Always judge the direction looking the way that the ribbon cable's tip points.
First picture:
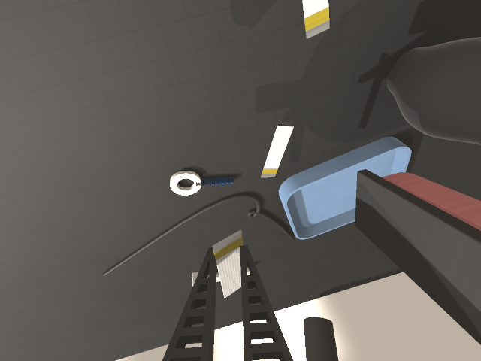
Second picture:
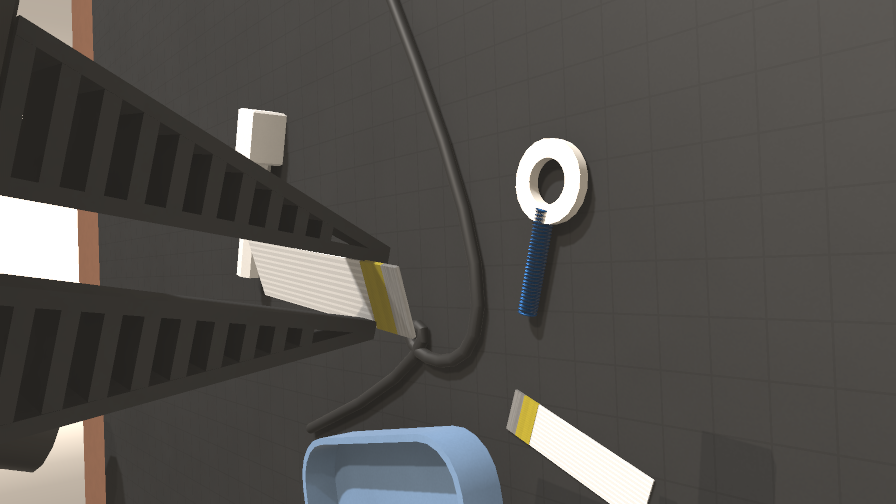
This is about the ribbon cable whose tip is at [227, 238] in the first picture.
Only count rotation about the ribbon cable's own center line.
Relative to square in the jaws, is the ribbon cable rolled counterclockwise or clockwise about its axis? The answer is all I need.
Clockwise
